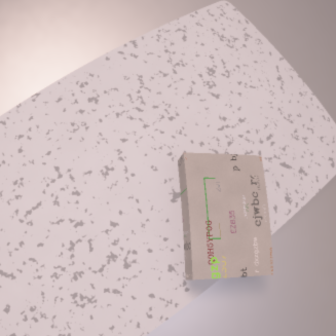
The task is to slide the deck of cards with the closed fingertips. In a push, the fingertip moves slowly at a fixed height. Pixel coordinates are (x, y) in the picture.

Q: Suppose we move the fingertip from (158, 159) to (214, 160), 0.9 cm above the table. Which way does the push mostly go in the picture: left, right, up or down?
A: right

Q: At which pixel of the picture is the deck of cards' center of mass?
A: (226, 215)

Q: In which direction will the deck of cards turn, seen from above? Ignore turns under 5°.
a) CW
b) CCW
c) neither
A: a
